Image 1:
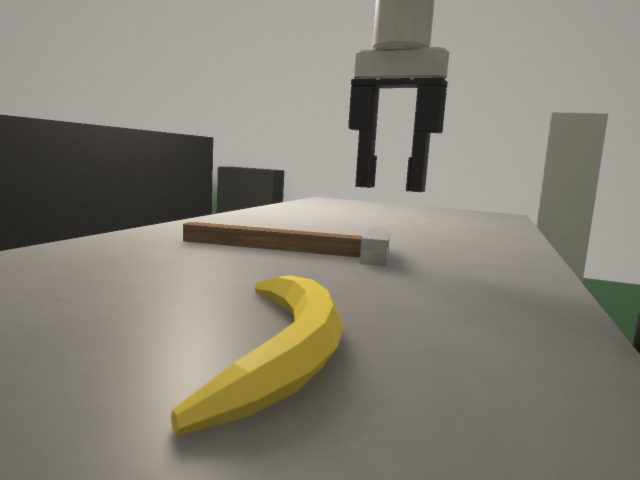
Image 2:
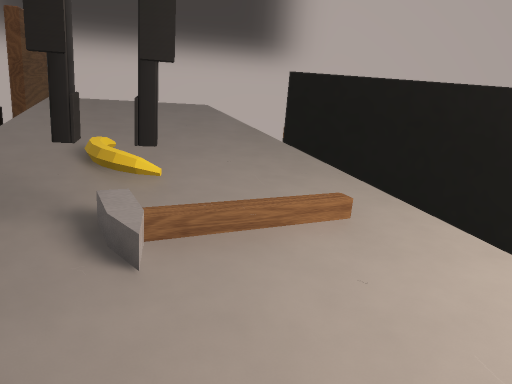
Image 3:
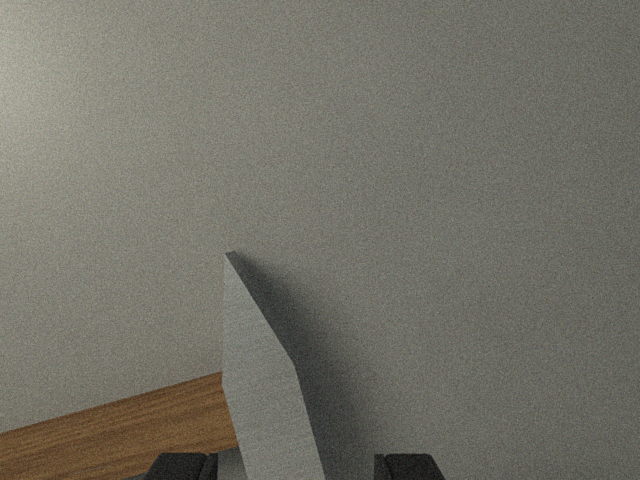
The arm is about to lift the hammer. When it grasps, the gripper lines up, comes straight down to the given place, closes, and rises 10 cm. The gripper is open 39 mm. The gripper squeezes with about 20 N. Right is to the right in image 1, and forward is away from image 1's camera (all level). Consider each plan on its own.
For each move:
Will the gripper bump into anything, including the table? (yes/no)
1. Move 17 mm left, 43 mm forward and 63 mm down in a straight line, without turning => yes
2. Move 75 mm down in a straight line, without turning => yes
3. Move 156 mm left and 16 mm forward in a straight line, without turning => no
